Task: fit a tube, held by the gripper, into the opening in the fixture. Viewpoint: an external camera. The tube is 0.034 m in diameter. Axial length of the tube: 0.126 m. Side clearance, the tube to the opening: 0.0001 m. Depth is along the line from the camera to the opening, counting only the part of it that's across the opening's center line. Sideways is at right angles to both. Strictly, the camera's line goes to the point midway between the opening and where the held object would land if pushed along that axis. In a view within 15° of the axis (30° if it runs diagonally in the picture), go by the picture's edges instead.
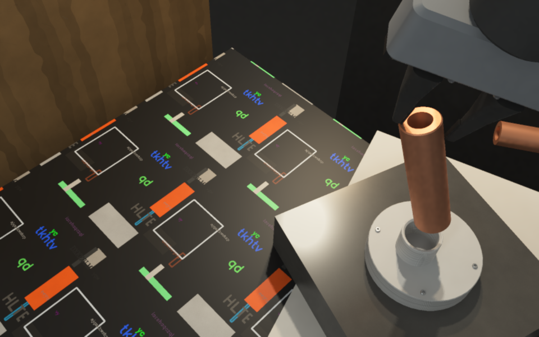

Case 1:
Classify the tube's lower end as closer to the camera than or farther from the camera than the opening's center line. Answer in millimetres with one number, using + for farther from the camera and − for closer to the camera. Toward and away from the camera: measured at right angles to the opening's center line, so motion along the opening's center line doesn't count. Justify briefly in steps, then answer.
Bottom at [432, 219], opening at [422, 234]
Gap along the axis ≈ 27.2 mm
Pushed straight in, it lands at [424, 233]
Its miss has a component of 1.1 px farther from the camera
Scale that way ≈ 0.83 px/mm
Offset = 1.1 / 0.83 = 1.3 mm
So: 1.3
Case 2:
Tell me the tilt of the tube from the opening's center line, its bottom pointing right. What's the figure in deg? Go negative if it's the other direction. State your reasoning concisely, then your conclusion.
Bottom at [432, 219]
50 mm back along its center line: [427, 184]
If it were straight, that would be at [447, 188]
The difference has a component of 19.7 px left
At about 1.19 px/mm, that's 19.7 / 1.19 = 16.6 mm
Its top leans asin(16.6 / 50) = 19° that way, so its bottom points right
So: 19
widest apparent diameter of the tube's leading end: 37 px
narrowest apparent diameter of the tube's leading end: 28 px
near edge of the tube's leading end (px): [425, 232]
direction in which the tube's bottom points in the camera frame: [0.28, 0.69, 0.67]
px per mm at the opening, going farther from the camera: 0.8
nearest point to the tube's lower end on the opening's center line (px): [429, 219]
